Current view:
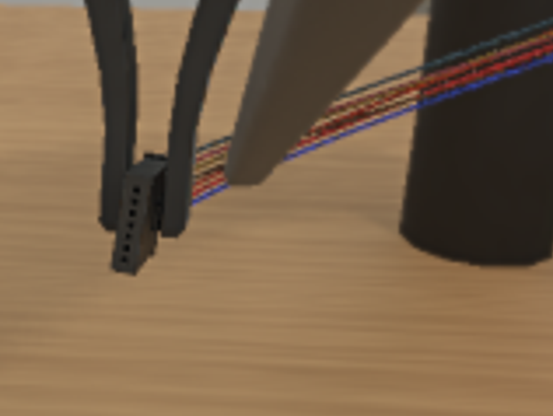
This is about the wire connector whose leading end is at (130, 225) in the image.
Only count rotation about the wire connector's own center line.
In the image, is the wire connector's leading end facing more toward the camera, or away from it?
Toward
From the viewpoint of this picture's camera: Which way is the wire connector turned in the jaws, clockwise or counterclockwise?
Clockwise
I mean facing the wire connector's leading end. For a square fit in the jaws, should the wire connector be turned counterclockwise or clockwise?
Counterclockwise
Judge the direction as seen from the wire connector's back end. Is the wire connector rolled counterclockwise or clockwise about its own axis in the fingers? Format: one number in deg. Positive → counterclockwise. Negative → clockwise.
5
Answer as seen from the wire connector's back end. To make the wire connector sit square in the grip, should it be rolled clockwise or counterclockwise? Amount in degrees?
Clockwise, 5°
